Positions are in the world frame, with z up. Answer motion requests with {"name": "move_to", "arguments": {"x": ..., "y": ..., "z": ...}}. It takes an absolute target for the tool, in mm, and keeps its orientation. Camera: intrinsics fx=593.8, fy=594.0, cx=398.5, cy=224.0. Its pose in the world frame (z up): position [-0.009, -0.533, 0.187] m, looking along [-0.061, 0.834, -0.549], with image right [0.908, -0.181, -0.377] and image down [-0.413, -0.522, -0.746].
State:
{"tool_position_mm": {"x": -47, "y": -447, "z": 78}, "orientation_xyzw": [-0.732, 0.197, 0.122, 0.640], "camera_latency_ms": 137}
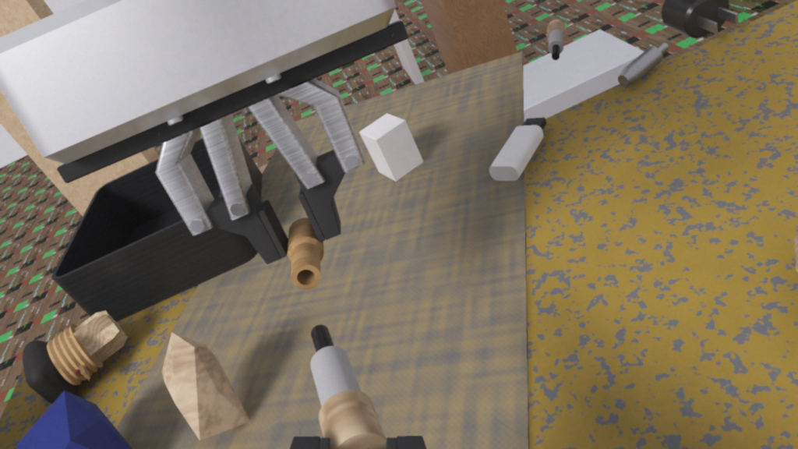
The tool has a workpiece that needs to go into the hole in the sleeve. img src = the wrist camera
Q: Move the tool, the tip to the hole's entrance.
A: {"name": "move_to", "arguments": {"x": -50, "y": -418, "z": 78}}
